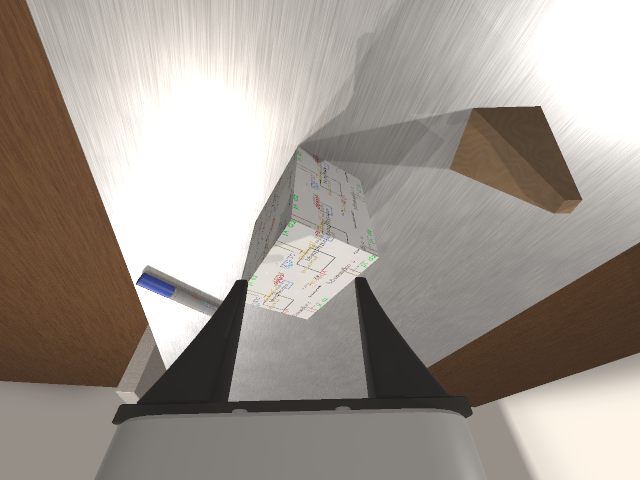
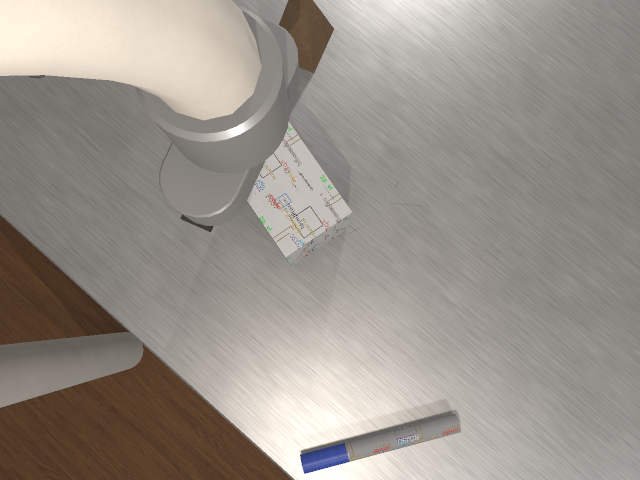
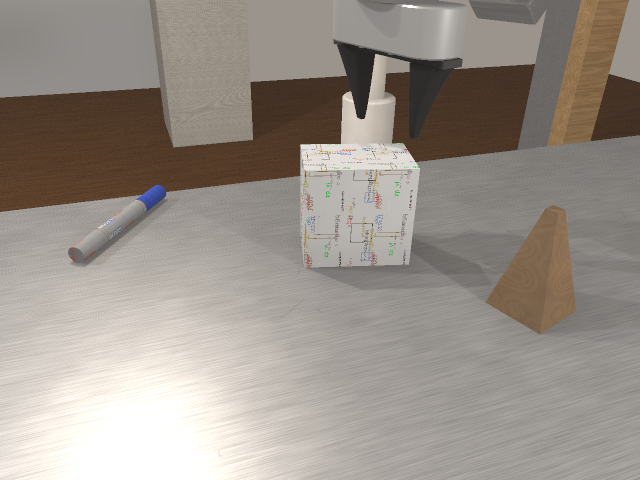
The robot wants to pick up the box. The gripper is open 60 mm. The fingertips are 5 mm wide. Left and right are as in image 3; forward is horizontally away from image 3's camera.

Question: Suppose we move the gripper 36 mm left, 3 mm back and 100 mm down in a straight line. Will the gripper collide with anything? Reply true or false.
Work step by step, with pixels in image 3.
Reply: Path of the gripper's tip: [386, 127] to [339, 231]
Height above the table: 111 mm to 11 mm
After 22 mm, a finger hits the box at [405, 162].
Answer: true
